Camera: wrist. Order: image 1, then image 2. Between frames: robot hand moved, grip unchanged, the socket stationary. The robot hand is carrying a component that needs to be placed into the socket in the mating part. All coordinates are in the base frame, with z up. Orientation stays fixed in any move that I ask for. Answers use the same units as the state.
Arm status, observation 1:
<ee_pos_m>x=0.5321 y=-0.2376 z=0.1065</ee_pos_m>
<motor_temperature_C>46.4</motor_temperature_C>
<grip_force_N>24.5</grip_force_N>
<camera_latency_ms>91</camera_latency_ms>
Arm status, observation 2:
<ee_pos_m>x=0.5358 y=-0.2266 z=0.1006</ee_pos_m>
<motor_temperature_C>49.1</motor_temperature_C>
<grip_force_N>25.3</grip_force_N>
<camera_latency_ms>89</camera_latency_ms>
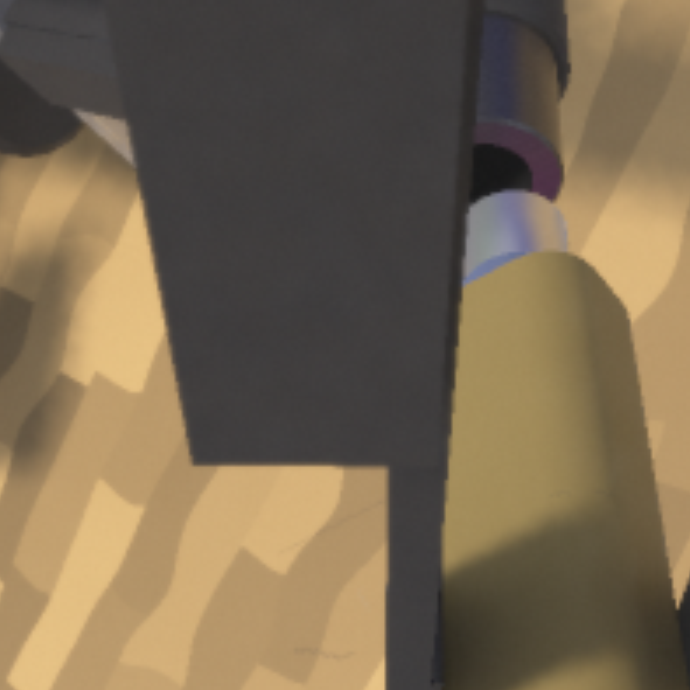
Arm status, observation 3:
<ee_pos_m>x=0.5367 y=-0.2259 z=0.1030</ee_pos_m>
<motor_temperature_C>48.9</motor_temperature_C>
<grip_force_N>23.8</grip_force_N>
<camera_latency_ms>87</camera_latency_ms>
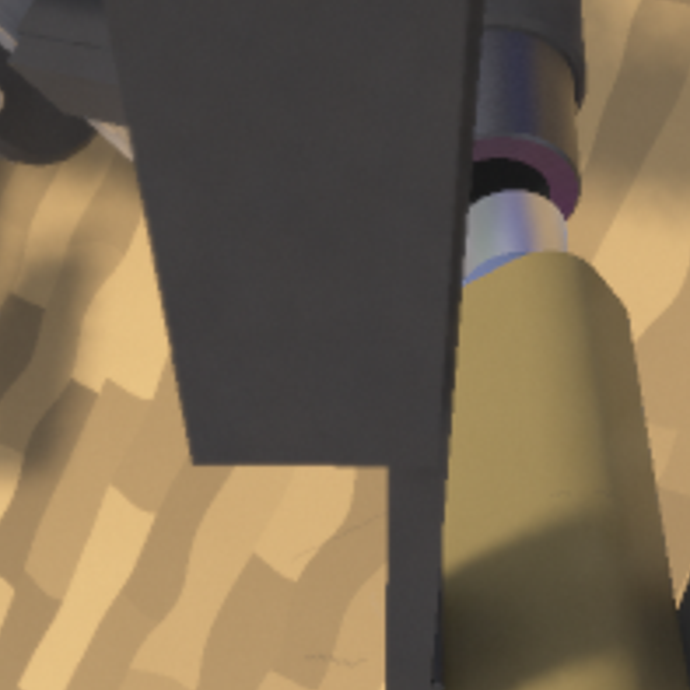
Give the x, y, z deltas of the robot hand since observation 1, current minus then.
x=0.0046 y=0.0117 z=-0.0035
